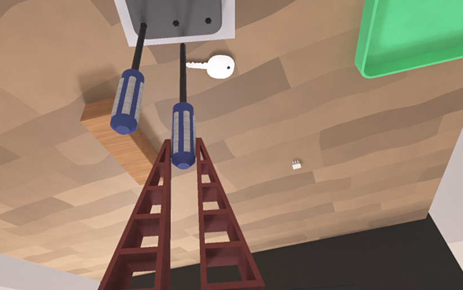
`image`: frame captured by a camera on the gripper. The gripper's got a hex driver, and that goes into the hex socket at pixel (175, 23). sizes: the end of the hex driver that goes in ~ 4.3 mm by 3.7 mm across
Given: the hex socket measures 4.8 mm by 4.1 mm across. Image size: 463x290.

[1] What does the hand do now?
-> Swing the hex driver's rear end 4 degrees nearer to the camera, pivoting on its tip. Turn it 4 degrees anticlockwise, as seen from its rear end. Move the hex driver 0.0054 m to the left and 0.0137 m nearer to the camera. Then push it straight in.

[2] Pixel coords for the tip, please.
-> (182, 44)

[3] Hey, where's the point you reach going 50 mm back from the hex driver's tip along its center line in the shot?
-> (183, 94)

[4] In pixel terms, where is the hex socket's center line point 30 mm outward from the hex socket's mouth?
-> (174, 47)

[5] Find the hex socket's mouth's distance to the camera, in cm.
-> 20.8 cm

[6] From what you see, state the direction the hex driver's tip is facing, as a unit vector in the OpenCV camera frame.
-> [-0.07, -0.82, 0.57]

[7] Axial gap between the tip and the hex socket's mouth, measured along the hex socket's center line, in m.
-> 0.0033 m

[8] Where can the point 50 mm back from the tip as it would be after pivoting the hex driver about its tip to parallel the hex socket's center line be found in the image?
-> (181, 90)

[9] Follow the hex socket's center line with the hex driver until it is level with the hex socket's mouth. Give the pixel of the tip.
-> (182, 42)

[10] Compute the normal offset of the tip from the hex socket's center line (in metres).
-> 0.0147 m
